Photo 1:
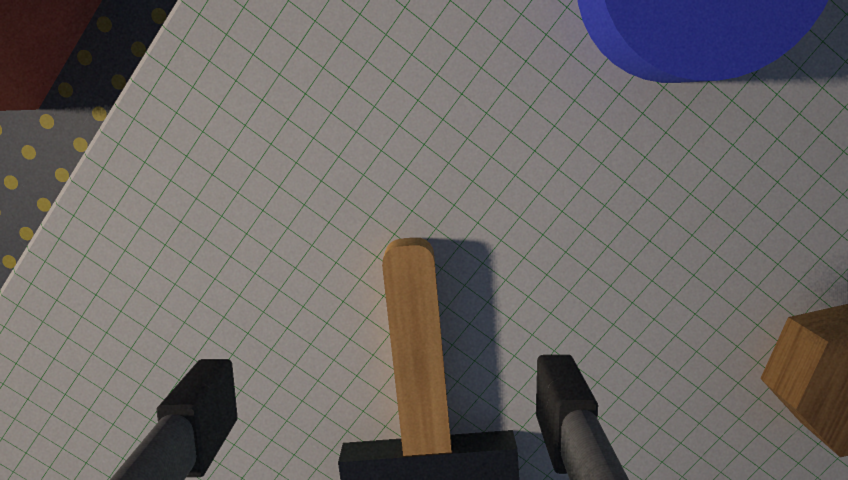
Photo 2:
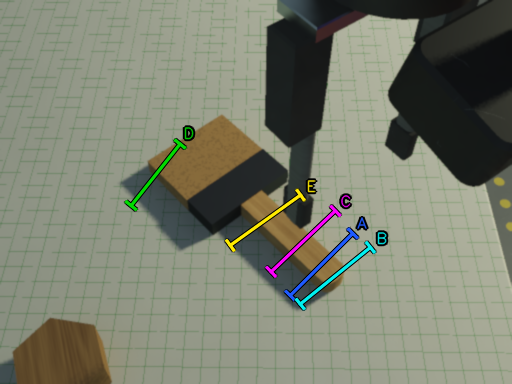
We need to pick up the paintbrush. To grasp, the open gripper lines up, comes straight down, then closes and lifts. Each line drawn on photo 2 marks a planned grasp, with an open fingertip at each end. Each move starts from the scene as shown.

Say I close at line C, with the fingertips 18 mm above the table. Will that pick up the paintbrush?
No.

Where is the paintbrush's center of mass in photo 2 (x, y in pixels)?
(239, 191)

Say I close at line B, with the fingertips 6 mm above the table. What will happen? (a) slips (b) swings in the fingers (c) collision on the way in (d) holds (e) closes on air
d

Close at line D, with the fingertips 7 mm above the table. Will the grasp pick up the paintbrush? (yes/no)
no
